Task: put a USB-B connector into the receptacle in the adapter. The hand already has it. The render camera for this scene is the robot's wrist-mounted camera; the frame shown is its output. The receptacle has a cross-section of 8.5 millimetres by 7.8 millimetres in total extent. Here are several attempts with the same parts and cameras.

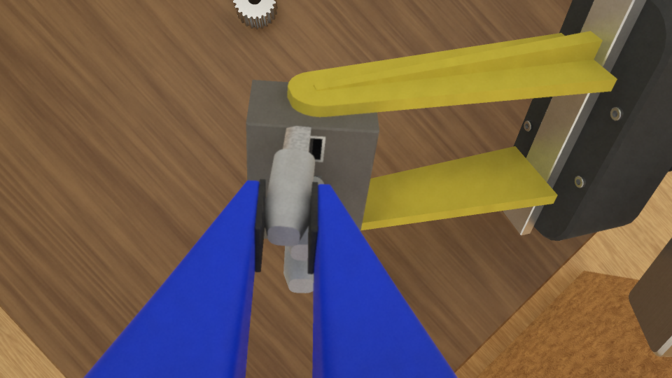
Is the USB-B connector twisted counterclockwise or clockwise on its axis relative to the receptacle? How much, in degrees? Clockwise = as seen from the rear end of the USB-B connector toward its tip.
0.0 degrees
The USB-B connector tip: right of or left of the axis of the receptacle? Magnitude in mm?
left, 3.3 mm
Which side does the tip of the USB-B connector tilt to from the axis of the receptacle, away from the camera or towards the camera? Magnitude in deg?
towards, 0.3 degrees
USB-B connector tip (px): (298, 136)
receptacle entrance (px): (309, 148)
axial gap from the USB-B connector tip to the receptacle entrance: 0.4 mm

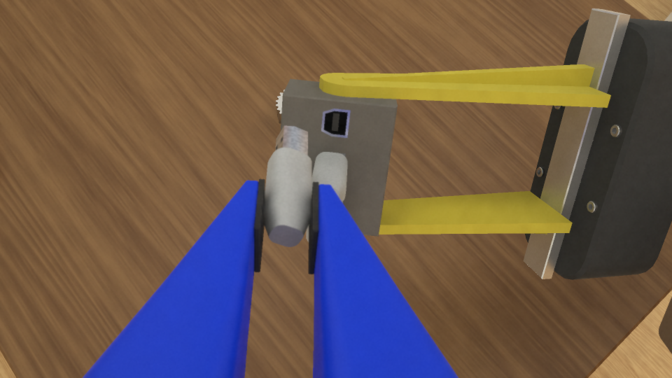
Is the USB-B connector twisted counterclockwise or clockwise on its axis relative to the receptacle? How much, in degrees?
clockwise, 23.6 degrees
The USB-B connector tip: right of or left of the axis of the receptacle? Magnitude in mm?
left, 12.9 mm
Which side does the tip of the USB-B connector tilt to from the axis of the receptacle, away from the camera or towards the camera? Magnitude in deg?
towards, 18.6 degrees
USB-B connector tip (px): (291, 136)
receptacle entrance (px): (335, 122)
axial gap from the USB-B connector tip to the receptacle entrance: 29.0 mm

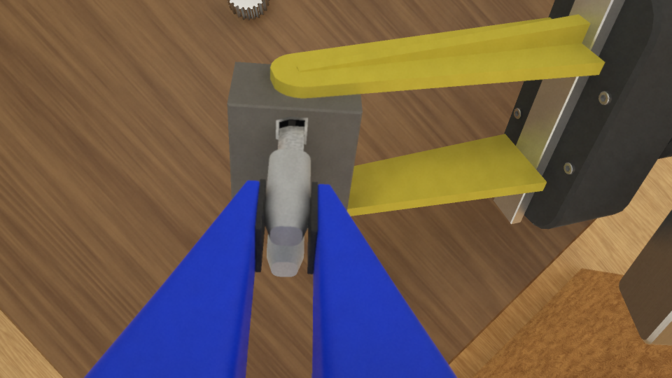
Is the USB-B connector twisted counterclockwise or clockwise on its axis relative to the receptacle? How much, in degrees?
0.0 degrees
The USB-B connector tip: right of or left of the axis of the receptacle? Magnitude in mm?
0.0 mm
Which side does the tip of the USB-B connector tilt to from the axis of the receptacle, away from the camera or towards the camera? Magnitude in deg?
0.0 degrees
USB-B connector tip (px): (291, 136)
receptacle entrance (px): (291, 130)
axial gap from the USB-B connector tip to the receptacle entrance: 2.8 mm

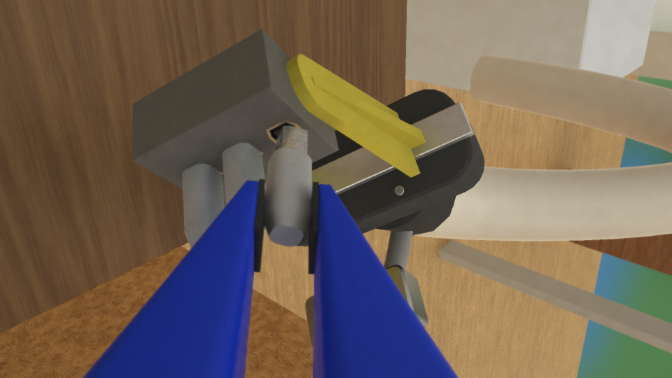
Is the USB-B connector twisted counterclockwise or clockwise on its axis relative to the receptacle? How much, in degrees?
counterclockwise, 35.0 degrees
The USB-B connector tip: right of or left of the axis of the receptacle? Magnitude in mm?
right, 1.9 mm
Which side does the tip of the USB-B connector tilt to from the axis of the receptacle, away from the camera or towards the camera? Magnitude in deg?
away, 14.9 degrees
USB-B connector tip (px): (291, 136)
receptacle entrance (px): (284, 132)
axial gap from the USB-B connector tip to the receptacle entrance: 3.6 mm

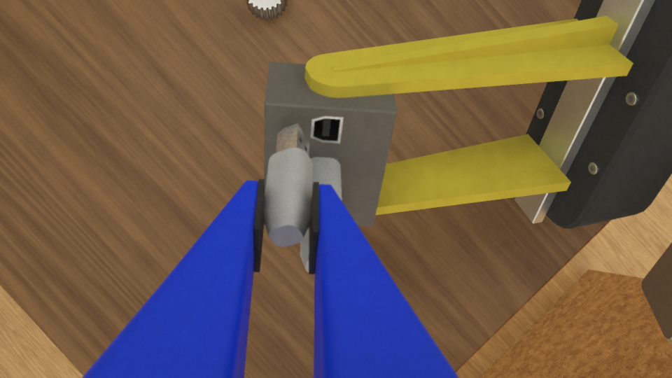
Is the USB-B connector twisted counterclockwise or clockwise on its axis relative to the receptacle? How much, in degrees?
counterclockwise, 28.6 degrees
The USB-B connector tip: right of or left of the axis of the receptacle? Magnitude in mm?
left, 10.2 mm
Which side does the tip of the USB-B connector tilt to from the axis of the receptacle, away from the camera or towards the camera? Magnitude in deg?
0.0 degrees
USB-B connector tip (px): (292, 136)
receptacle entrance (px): (326, 129)
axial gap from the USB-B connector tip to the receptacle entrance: 4.7 mm

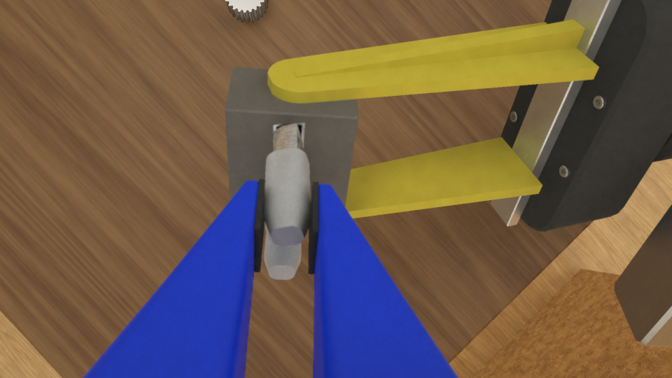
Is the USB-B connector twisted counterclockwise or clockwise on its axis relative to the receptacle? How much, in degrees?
counterclockwise, 16.6 degrees
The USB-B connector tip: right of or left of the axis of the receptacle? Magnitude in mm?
left, 0.2 mm
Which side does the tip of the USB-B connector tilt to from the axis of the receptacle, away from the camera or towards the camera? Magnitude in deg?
towards, 0.6 degrees
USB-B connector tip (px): (288, 135)
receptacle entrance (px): (288, 135)
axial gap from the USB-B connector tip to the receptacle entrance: 3.4 mm

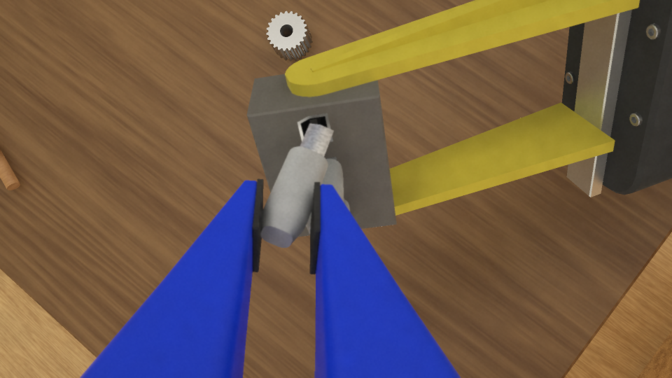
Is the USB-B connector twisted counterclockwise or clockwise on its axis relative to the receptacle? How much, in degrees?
clockwise, 29.5 degrees
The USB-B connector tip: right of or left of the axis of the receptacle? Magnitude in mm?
right, 1.1 mm
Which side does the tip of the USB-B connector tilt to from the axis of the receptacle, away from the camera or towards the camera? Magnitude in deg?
towards, 9.1 degrees
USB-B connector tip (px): (318, 134)
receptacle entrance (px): (314, 129)
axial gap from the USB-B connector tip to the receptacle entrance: 3.3 mm

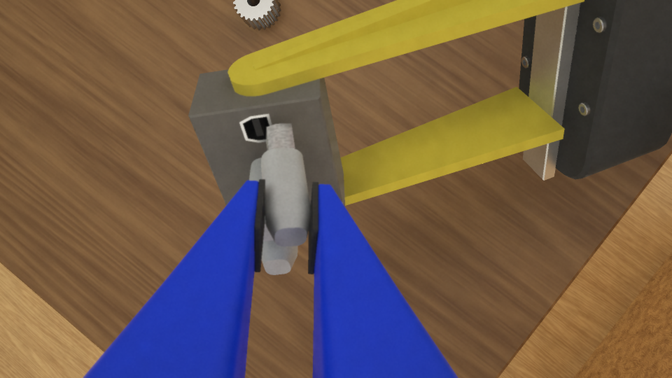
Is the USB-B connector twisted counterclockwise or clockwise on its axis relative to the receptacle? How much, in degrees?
clockwise, 14.5 degrees
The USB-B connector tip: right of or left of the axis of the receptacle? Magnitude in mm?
right, 6.4 mm
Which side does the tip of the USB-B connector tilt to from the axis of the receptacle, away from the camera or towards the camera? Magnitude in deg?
towards, 1.4 degrees
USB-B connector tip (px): (278, 133)
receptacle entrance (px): (257, 129)
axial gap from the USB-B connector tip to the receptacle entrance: 3.6 mm
